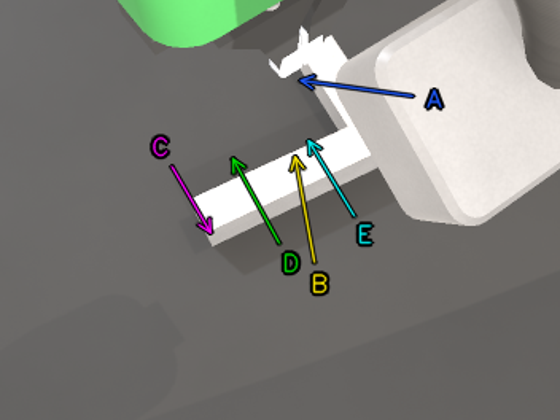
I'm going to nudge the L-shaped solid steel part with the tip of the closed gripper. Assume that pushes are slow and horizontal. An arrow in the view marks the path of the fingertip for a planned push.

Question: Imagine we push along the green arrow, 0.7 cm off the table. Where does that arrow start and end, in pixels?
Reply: From [279, 243] to [233, 159]

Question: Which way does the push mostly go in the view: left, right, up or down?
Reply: up

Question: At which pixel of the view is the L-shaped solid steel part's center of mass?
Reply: [313, 146]

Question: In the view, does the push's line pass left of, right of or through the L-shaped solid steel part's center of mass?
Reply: Left of it

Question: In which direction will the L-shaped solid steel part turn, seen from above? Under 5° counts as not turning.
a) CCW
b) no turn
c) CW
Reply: c
